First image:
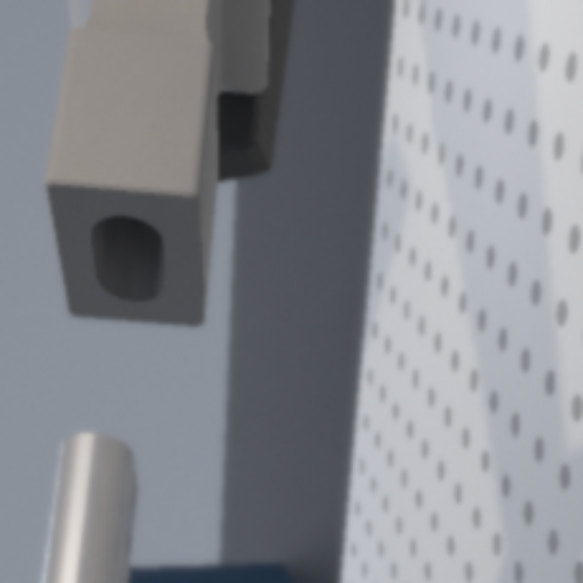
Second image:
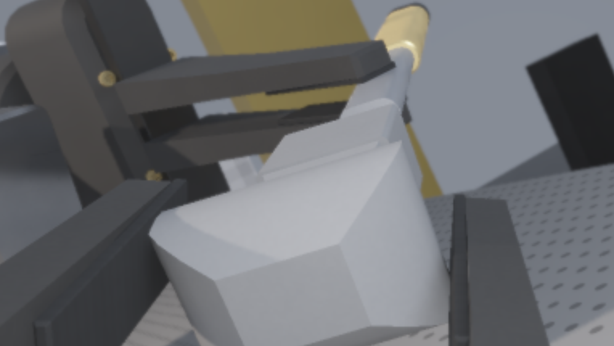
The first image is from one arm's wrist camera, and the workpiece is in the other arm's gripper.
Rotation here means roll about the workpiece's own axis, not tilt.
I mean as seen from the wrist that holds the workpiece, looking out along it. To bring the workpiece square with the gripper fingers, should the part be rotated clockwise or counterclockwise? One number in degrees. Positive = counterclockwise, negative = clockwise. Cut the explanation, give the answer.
-21.2

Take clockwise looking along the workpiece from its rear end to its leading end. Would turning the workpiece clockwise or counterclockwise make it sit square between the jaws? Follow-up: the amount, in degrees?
clockwise, 21.2°

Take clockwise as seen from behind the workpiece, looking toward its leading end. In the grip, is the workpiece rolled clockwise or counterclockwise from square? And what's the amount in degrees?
counterclockwise, 21.2°

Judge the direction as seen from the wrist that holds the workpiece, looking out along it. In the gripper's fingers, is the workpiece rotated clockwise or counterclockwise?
counterclockwise

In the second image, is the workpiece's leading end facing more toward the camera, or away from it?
away
